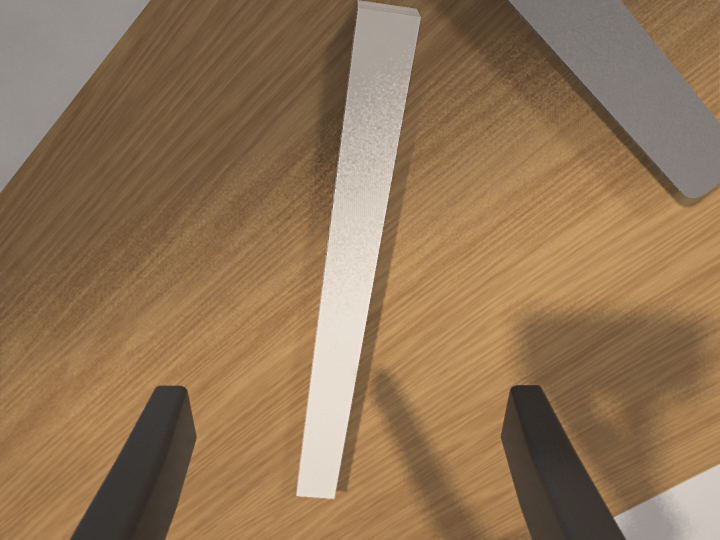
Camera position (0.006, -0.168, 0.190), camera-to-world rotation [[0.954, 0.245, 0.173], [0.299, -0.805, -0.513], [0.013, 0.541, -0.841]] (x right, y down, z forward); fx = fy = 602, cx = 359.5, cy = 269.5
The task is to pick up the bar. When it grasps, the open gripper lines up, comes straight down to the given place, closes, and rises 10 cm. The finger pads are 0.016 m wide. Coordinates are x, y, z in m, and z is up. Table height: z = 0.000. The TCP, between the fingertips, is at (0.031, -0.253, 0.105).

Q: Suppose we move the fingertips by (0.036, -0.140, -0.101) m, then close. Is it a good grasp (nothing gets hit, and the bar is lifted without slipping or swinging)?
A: Yes

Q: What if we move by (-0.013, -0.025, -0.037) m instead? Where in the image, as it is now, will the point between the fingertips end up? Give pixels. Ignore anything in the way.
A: (274, 366)

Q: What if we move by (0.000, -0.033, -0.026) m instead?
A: (312, 427)

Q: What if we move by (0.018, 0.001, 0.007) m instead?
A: (442, 455)

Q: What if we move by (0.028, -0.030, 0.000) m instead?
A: (426, 527)
